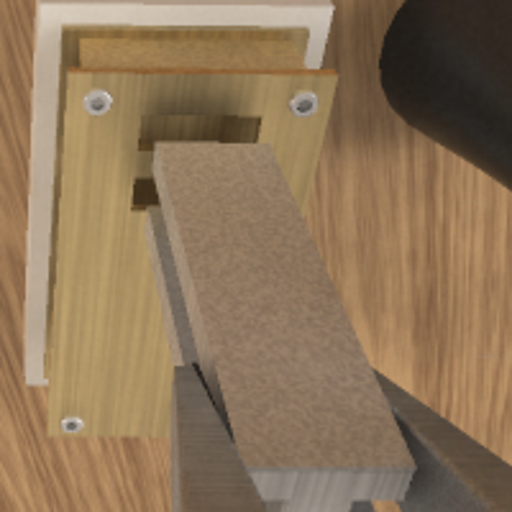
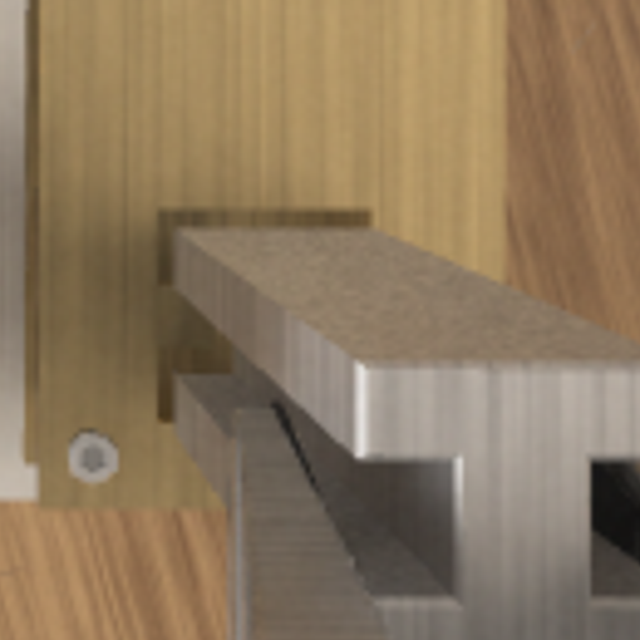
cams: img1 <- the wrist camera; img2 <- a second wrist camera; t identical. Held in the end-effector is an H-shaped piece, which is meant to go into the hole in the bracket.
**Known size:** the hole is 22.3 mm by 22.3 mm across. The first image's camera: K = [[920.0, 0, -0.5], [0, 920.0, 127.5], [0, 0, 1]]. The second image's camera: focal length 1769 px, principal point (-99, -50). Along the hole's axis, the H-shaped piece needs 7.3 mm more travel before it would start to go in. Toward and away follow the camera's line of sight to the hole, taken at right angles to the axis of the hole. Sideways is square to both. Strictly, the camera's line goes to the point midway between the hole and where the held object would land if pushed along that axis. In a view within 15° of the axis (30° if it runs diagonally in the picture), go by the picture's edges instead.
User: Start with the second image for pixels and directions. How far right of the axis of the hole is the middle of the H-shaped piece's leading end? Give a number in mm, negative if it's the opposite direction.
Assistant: -0.5
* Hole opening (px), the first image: (194, 165)
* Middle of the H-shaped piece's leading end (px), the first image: (204, 187)
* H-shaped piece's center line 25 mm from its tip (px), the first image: (234, 279)
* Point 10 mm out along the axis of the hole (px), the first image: (204, 196)
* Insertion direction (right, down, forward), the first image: [0.00, -0.54, 0.84]
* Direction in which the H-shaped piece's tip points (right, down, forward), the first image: [0.00, -0.54, 0.84]
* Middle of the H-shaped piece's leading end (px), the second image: (275, 330)
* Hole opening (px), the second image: (264, 316)
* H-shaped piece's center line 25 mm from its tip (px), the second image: (339, 382)
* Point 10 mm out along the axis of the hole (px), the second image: (286, 334)
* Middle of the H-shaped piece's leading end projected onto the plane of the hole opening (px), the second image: (259, 318)
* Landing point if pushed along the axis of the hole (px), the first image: (197, 164)
